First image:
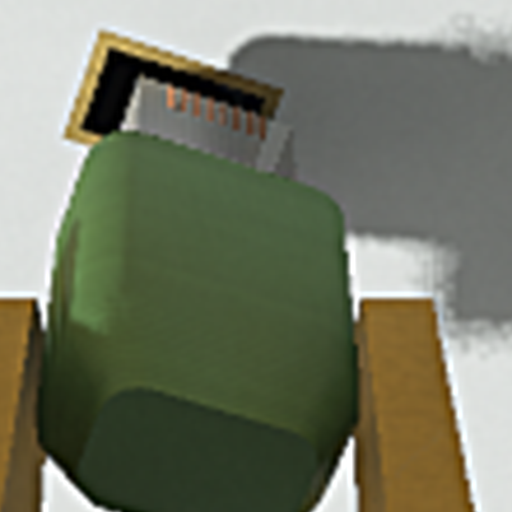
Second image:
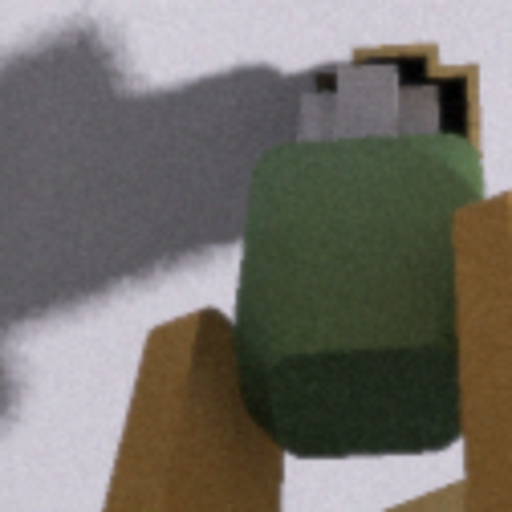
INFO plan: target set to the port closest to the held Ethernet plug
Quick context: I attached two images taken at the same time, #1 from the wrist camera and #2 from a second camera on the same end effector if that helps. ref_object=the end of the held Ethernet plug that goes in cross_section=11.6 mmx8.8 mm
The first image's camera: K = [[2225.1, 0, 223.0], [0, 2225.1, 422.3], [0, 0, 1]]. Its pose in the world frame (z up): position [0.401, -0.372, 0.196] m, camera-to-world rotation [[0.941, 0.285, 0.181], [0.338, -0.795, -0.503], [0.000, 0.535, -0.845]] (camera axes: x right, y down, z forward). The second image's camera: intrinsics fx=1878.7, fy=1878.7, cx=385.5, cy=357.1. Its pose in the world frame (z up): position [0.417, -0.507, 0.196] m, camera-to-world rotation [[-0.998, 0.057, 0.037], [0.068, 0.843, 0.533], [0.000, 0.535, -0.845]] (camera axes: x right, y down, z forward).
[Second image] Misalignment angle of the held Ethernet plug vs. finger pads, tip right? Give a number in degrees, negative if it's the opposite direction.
0
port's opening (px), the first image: (172, 113)
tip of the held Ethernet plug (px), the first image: (201, 139)
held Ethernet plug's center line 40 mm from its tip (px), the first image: (197, 435)
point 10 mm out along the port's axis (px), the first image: (169, 173)
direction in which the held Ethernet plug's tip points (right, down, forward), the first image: [0.00, -0.54, 0.84]
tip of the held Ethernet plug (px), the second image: (371, 123)
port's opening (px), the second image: (399, 116)
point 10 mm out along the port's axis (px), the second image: (400, 168)
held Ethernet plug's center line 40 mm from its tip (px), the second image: (366, 373)
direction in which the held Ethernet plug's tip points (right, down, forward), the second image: [0.00, -0.53, 0.84]
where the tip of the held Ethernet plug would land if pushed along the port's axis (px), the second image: (372, 114)
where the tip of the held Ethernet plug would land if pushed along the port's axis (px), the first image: (201, 128)
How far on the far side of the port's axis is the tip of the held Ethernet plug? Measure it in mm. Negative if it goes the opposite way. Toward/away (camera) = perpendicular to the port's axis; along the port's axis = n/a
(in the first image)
1
